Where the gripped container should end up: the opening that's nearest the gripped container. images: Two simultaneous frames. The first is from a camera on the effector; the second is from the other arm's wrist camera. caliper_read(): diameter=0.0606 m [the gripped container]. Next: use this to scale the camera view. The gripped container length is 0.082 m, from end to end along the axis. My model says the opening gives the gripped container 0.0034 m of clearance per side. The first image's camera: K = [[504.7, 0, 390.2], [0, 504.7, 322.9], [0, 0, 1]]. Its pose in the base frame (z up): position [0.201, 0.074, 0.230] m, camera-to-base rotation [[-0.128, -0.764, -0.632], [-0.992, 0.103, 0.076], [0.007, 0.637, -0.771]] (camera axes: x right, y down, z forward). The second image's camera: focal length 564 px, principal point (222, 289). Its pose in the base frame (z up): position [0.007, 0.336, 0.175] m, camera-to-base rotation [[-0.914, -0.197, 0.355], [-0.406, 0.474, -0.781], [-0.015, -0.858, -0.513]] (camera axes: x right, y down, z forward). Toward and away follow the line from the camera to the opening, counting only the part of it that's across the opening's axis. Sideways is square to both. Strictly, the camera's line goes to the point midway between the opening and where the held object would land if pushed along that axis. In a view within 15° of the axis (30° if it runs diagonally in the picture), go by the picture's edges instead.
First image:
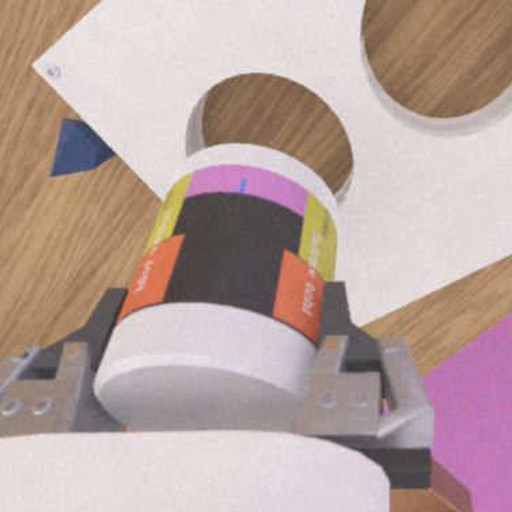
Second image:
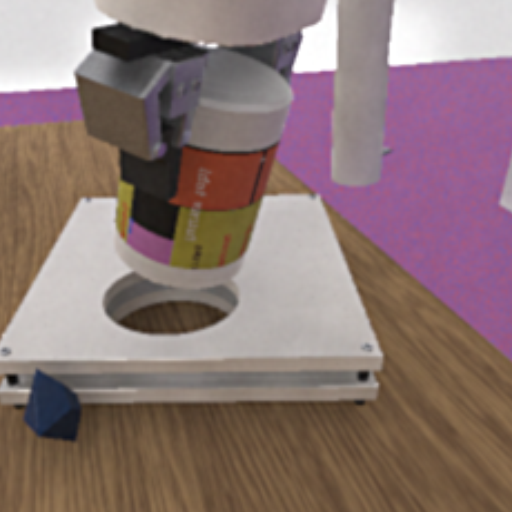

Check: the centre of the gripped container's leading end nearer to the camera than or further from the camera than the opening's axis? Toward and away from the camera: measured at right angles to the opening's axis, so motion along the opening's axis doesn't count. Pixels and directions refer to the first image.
further
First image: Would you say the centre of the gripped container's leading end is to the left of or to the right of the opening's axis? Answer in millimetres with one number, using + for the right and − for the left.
3
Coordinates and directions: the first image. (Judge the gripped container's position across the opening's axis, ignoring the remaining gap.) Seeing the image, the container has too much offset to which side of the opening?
The right
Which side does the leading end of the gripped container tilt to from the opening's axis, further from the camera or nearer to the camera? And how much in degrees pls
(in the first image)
nearer, 14 degrees
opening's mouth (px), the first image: (270, 162)
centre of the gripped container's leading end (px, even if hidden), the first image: (258, 210)
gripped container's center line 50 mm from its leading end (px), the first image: (233, 320)
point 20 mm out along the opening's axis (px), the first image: (261, 183)
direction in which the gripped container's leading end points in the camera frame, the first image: [0.01, -0.82, 0.57]
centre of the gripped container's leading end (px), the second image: (179, 248)
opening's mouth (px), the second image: (171, 295)
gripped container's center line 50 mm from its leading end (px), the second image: (199, 150)
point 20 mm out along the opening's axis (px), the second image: (169, 259)
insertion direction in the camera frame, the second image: [0.01, 0.86, 0.51]
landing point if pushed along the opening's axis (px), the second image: (182, 300)
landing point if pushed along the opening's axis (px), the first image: (271, 179)
